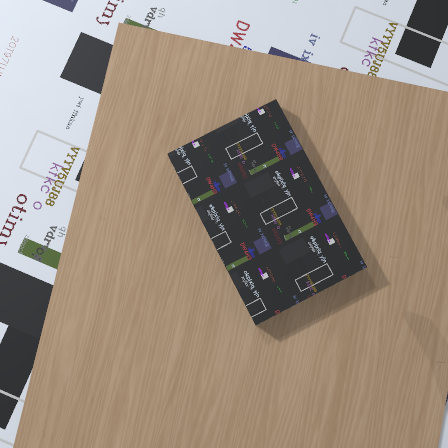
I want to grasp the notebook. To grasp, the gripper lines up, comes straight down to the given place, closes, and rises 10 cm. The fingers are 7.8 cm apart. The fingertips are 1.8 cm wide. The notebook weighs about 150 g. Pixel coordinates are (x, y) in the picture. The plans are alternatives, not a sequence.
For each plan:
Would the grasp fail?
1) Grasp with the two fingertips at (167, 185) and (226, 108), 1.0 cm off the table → Yes
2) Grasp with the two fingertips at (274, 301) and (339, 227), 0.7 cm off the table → Yes
